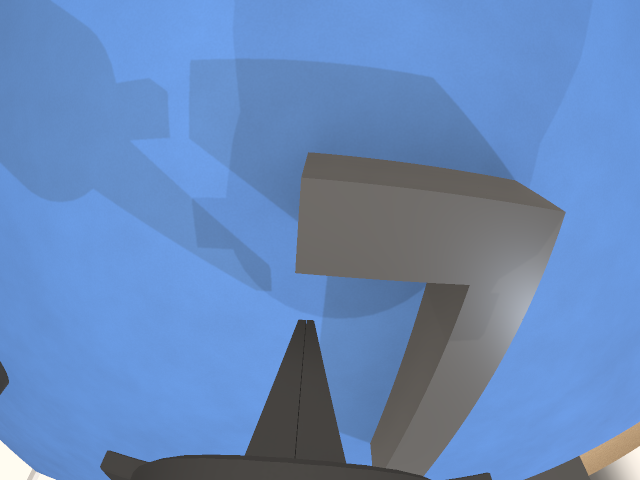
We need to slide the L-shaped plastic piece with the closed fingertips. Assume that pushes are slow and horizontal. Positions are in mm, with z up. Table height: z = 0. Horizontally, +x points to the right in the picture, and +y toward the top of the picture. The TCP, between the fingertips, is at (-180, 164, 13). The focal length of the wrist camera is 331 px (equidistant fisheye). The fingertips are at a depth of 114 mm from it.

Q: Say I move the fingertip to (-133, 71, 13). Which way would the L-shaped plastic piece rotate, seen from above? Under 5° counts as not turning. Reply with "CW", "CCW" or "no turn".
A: CCW

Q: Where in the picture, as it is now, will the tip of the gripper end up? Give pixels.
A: (396, 449)

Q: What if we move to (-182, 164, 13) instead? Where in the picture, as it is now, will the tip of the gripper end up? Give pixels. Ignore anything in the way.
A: (301, 330)

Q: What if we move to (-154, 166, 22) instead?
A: (382, 345)

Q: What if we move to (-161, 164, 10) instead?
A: (361, 326)
